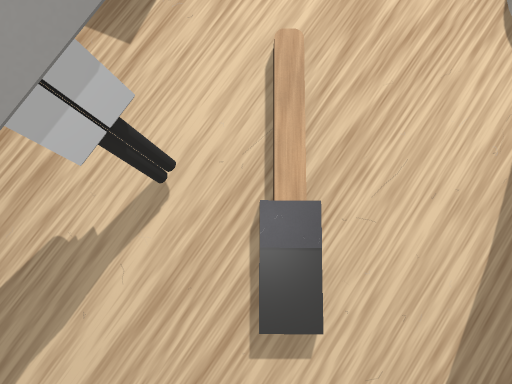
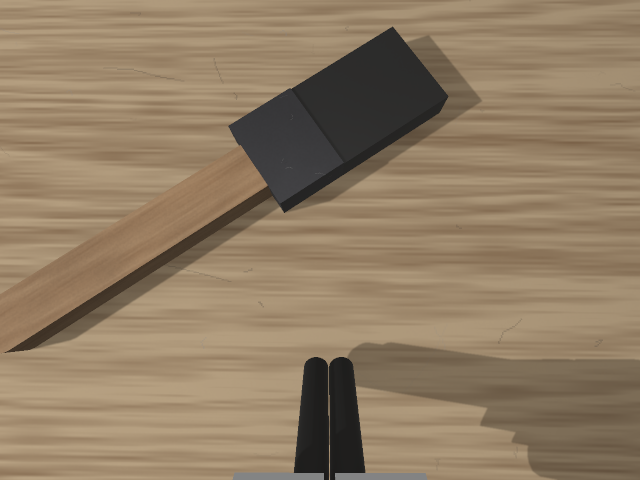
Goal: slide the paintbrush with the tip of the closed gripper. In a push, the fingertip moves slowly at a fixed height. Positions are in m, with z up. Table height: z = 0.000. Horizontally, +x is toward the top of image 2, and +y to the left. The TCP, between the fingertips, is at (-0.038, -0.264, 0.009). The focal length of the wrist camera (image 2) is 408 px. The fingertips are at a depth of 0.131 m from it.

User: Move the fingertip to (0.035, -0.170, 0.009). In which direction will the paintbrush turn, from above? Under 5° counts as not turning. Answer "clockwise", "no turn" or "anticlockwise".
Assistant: clockwise
